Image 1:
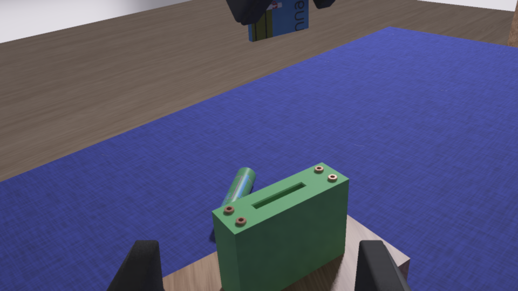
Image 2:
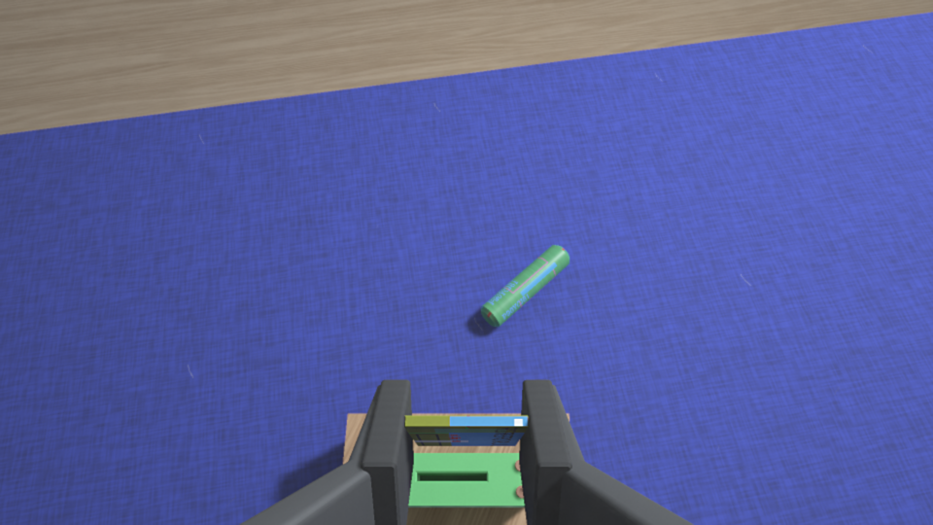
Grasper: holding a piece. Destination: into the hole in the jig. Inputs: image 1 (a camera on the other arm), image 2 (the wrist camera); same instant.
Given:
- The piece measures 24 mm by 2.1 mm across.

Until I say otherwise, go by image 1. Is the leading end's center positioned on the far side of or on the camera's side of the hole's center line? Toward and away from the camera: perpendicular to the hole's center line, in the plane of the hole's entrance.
far side

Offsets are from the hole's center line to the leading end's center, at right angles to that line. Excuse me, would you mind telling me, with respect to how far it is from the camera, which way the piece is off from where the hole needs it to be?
Too far from the camera
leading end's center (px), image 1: (279, 34)
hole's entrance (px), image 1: (279, 195)
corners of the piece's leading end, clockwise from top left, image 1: (248, 41), (304, 27), (308, 28), (252, 42)
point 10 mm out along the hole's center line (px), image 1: (278, 174)
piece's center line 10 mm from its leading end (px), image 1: (278, 4)
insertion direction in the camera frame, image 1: [0.05, 0.87, 0.49]
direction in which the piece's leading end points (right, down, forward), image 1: [0.05, 0.87, 0.49]
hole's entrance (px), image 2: (451, 476)
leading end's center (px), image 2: (466, 442)
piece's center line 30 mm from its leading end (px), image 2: (466, 422)
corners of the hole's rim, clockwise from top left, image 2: (416, 472), (486, 472), (486, 480), (416, 480)
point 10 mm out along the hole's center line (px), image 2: (450, 474)
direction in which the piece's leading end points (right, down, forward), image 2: [0.00, 0.43, 0.90]
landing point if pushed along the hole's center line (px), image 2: (467, 464)
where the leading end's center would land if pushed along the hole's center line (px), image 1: (284, 185)
